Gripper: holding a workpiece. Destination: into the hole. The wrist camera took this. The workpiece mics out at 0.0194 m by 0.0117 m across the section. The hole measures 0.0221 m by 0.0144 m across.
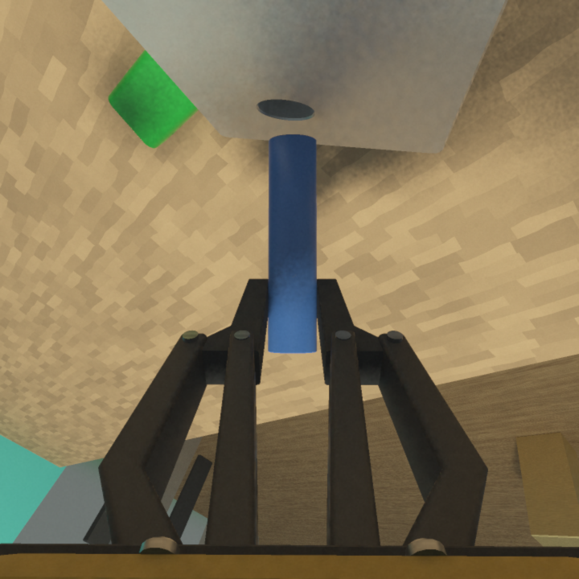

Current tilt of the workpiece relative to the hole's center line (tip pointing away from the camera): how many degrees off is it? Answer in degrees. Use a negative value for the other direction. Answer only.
+3.0
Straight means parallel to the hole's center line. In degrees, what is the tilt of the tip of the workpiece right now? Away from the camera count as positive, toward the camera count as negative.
+3.0°
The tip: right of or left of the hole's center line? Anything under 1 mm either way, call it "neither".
Right
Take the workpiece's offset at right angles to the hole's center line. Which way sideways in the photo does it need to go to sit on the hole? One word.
left
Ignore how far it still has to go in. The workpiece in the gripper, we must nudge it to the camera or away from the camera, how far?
To the camera, 8 mm.
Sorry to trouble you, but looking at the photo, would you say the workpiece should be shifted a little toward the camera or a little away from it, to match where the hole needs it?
toward
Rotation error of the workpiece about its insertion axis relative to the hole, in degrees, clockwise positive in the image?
+12.3
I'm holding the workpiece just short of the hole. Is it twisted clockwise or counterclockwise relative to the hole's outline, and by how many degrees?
Clockwise, 12.3 degrees.
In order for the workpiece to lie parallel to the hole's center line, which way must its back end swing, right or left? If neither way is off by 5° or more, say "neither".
Left
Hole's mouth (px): [285, 110]
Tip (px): [292, 140]
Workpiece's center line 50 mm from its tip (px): [292, 263]
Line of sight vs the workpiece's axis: 65.3°
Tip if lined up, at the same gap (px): [281, 130]
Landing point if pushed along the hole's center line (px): [295, 122]
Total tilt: 10.1°
